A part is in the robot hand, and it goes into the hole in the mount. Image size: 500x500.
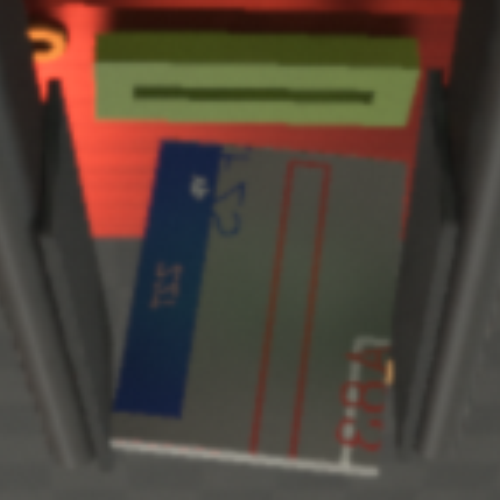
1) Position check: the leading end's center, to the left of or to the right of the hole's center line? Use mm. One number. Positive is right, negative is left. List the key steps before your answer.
Leading end at (283, 153), hole at (254, 94)
Gap along the axis ≈ 9.3 mm
Pushed straight in, it lands at (280, 75)
Its miss has a component of 27.0 px right
Scale that way ≈ 9.97 px/mm
Offset = 27.0 / 9.97 = 2.7 mm
=> +2.7

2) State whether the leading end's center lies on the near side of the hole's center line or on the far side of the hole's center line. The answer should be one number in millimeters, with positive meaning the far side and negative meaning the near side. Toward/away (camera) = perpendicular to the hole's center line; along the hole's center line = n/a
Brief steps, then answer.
Leading end at (283, 153), hole at (254, 94)
Gap along the axis ≈ 9.3 mm
Pushed straight in, it lands at (280, 75)
Its miss has a component of 18.3 px to the near side
Scale that way ≈ 5.56 px/mm
Offset = 18.3 / 5.56 = 3.3 mm
=> -3.3

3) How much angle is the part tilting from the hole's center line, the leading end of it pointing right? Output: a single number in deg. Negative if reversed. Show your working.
Leading end at (283, 153)
30 mm back along its center line: (245, 437)
If it were straight, that would be at (294, 440)
The difference has a component of 48.8 px left
At about 11.24 px/mm, that's 48.8 / 11.24 = 4.3 mm
Its back end leans asin(4.3 / 30) = 8° that way, so its leading end points right
=> +8

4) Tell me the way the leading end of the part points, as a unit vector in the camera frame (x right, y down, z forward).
[0.13, -0.93, 0.36]
